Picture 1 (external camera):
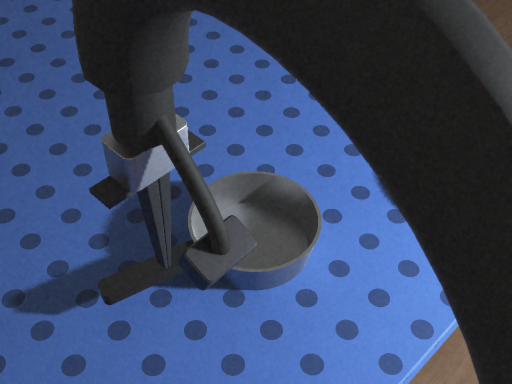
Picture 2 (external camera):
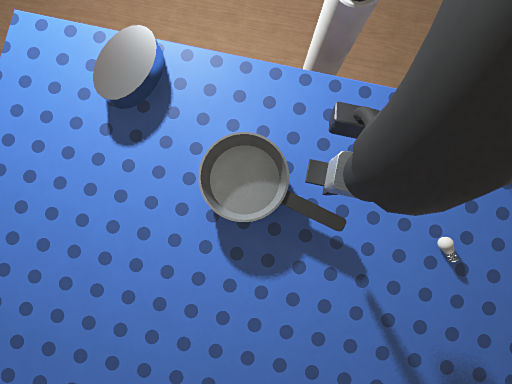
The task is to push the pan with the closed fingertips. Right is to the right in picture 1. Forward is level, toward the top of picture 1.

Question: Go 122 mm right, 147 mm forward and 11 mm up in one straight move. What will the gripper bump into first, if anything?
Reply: Nothing
